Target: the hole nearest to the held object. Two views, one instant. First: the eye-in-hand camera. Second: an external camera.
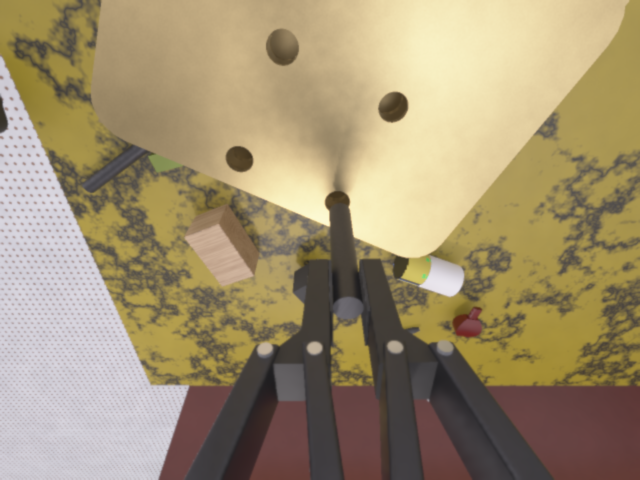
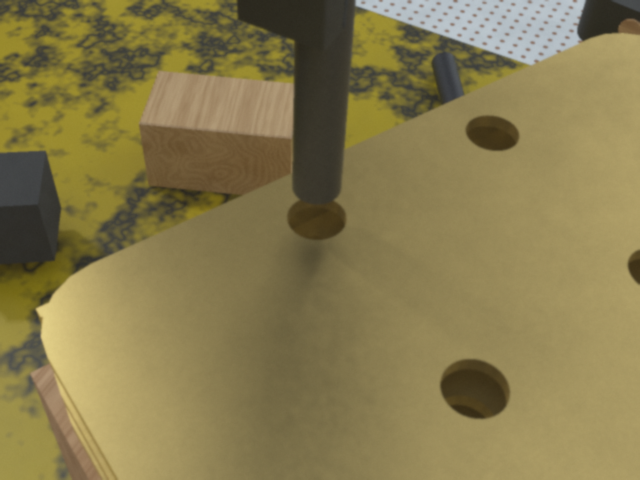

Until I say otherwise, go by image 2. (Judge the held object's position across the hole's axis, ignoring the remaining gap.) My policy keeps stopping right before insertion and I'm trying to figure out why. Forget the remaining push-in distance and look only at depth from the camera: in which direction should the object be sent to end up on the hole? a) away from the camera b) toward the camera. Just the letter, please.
a
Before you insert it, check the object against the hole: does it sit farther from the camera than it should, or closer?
Closer
